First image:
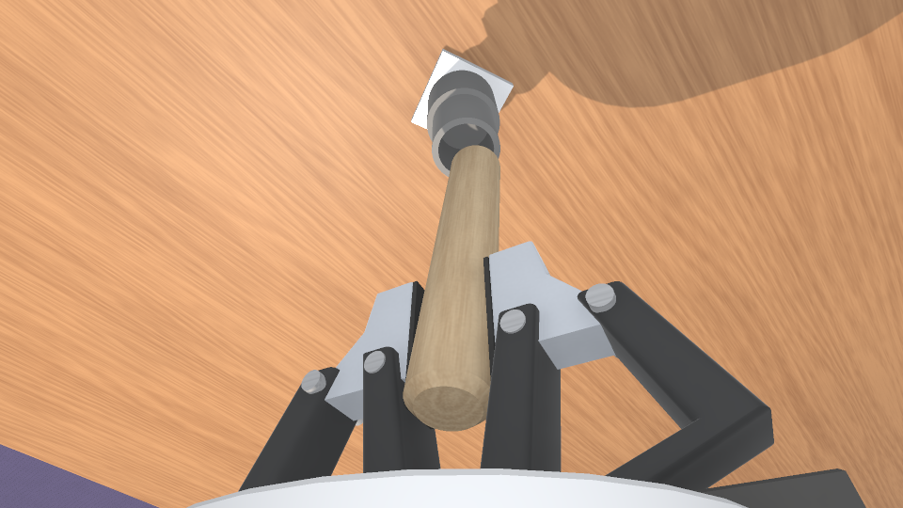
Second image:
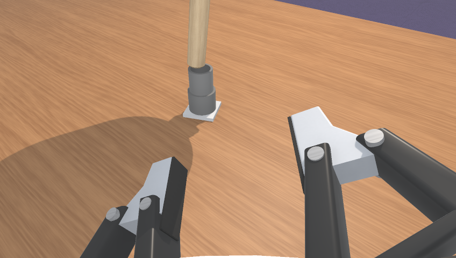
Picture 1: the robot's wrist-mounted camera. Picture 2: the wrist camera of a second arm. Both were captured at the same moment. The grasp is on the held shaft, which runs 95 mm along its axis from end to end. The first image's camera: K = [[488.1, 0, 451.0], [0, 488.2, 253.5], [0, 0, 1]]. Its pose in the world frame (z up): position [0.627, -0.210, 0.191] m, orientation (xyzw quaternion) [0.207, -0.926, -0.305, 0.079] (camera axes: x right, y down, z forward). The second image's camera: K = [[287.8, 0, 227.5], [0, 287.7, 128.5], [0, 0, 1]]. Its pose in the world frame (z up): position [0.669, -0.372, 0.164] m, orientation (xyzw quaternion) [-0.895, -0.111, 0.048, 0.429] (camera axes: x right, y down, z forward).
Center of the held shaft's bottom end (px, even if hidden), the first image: (475, 165)
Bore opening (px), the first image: (466, 150)
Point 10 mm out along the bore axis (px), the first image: (467, 164)
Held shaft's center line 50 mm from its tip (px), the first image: (465, 254)
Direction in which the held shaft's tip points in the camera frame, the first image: [0.09, -0.57, 0.81]
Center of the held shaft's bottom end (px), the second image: (196, 65)
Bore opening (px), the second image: (200, 68)
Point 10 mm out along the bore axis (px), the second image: (199, 57)
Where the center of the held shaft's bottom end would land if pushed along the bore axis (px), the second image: (196, 66)
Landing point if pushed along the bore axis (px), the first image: (475, 164)
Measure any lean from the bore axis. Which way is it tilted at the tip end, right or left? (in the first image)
right
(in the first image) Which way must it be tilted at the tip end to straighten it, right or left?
left
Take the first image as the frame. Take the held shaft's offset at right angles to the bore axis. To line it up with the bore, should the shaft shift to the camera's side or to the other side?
the camera's side
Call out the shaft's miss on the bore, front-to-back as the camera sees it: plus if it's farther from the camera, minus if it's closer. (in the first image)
+5.4 mm
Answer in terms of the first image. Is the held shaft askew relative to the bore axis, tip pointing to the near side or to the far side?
Far side
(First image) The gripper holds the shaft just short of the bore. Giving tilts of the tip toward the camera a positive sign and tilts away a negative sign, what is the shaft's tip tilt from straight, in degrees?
-2°
